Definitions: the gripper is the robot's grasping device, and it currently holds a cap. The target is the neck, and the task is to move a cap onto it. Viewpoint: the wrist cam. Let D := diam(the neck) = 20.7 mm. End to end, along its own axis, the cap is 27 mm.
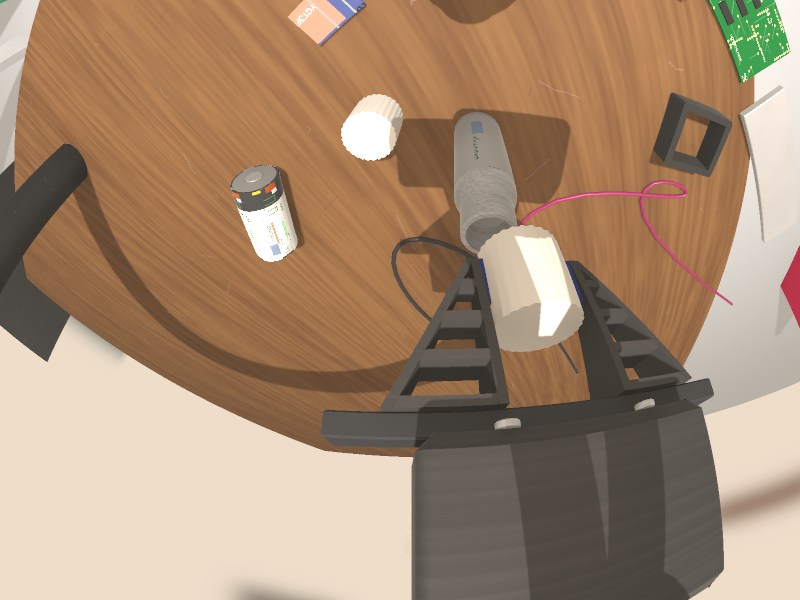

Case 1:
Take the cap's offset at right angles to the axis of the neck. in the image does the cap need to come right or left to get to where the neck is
left
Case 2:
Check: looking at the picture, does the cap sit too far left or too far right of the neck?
Too far right
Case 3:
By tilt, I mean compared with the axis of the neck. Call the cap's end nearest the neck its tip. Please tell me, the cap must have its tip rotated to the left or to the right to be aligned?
To the right.
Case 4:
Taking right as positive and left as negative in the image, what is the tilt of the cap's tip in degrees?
-7°
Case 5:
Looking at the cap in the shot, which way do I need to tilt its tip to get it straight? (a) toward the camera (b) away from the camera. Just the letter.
b
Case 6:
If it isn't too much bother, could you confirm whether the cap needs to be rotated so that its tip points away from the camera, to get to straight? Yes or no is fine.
Yes
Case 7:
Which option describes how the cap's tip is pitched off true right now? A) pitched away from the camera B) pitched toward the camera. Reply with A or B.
B
